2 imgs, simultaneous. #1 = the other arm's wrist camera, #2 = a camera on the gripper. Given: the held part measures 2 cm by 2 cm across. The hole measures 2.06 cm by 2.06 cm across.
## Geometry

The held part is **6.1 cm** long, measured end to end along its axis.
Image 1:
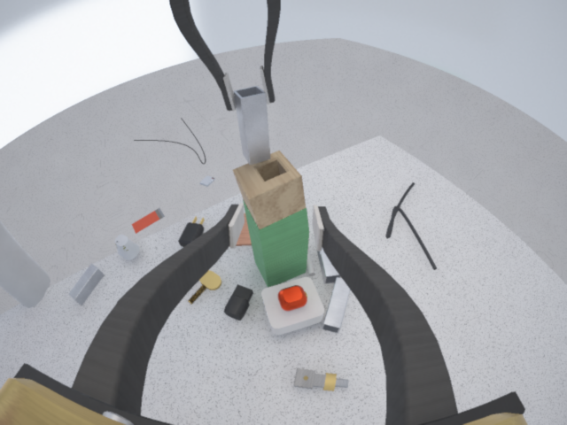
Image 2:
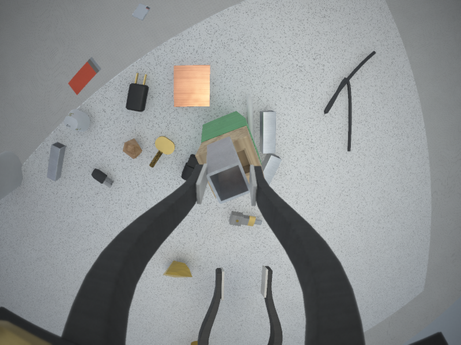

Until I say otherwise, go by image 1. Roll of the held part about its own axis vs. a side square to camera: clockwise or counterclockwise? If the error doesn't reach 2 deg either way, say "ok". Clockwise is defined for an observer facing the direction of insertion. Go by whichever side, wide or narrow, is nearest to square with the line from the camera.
Counterclockwise
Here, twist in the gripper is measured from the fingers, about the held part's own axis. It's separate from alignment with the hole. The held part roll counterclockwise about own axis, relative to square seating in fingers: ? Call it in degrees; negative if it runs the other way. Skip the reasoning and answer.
22
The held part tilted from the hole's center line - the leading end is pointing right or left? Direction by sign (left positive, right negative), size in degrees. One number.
7
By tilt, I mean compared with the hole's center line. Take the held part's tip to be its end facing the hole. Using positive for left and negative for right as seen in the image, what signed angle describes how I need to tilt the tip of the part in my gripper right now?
-7°
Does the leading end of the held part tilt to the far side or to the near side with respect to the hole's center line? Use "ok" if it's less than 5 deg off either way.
ok
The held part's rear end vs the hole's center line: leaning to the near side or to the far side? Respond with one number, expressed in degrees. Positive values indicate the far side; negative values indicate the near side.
1
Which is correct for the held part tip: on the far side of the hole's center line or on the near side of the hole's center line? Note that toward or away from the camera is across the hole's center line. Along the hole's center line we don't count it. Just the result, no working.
Far side
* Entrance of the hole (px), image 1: (270, 168)
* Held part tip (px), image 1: (256, 156)
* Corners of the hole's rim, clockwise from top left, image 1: (255, 167), (276, 158), (286, 170), (264, 180)
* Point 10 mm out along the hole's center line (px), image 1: (268, 159)
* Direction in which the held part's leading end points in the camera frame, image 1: [0.03, 0.67, 0.74]
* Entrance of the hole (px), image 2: (236, 165)
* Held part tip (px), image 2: (222, 151)
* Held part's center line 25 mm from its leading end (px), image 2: (224, 162)
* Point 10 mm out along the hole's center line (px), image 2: (236, 170)
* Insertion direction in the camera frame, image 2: [0.01, -0.39, 0.92]
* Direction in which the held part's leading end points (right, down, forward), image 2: [-0.10, -0.37, 0.93]
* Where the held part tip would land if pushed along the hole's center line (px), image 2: (223, 149)
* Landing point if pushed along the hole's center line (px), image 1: (257, 161)
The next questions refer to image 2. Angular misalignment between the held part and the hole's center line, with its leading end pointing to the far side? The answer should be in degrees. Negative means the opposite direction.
2
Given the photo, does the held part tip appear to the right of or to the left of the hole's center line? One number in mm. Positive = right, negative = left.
-12.3
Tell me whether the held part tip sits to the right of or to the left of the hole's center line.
Left
